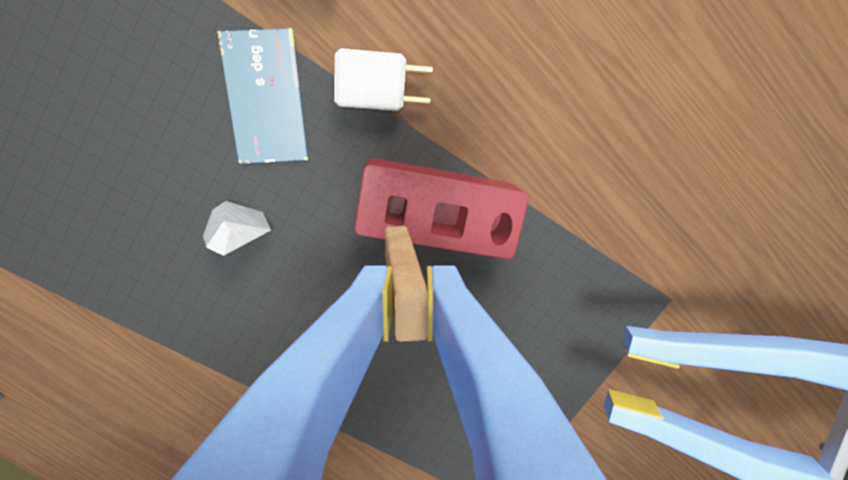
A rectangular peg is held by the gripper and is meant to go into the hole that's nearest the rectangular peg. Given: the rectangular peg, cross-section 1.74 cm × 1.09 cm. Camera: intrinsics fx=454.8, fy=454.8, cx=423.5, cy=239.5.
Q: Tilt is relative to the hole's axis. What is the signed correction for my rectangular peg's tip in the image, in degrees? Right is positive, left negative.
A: 4°

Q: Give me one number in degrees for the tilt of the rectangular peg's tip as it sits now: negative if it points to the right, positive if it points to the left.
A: +4°

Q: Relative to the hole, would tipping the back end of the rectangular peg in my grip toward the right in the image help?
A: No

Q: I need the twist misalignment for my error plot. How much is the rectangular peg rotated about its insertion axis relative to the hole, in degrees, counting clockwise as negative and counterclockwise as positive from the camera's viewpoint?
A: 10°
